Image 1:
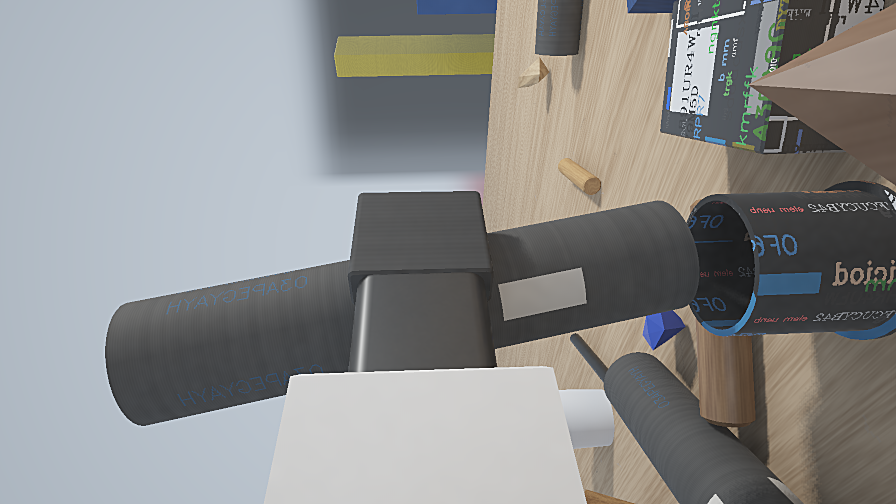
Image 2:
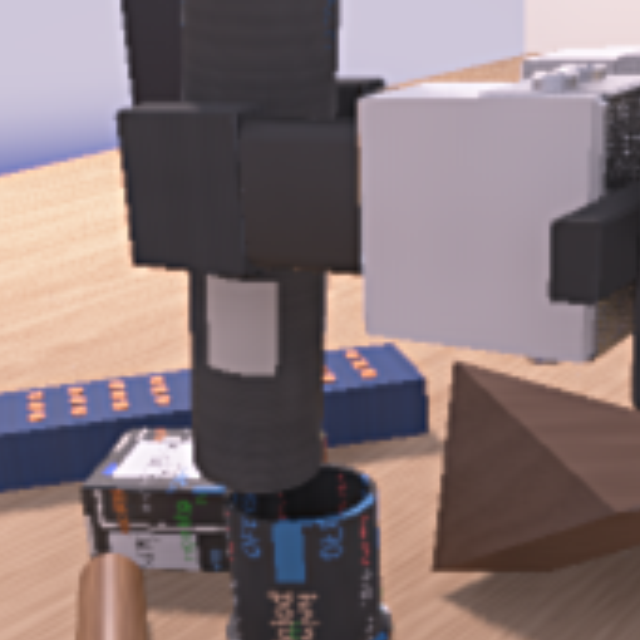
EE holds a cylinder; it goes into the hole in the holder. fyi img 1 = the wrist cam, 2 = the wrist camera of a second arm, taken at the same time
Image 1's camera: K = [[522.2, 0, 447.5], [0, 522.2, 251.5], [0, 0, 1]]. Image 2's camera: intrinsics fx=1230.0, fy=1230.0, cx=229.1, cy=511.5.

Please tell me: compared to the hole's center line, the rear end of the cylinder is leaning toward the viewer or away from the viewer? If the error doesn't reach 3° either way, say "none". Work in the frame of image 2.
toward
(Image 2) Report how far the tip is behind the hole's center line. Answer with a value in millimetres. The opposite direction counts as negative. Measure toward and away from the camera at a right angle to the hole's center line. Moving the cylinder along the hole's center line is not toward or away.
2
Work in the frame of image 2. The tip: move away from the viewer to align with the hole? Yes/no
no
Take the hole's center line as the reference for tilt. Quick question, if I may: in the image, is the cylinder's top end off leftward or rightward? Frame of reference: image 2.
It is off 5° rightward.
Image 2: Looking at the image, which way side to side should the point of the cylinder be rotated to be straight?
Right
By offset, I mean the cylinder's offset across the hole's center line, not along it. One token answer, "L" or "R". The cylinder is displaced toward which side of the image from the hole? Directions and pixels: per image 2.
L
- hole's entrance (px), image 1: (714, 264)
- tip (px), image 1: (665, 254)
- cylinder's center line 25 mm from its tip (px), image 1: (564, 275)
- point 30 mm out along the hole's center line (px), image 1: (580, 269)
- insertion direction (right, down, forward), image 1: [1.00, -0.03, 0.04]
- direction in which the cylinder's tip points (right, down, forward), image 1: [0.98, -0.19, 0.11]
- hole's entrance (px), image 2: (300, 491)
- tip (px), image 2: (256, 458)
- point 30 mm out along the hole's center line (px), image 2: (290, 349)
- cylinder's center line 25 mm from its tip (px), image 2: (257, 345)
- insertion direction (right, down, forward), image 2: [0.08, 0.90, 0.42]
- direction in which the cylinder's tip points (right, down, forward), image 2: [0.00, 0.83, 0.55]
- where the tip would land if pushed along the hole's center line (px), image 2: (259, 491)
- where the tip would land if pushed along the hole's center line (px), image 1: (695, 253)
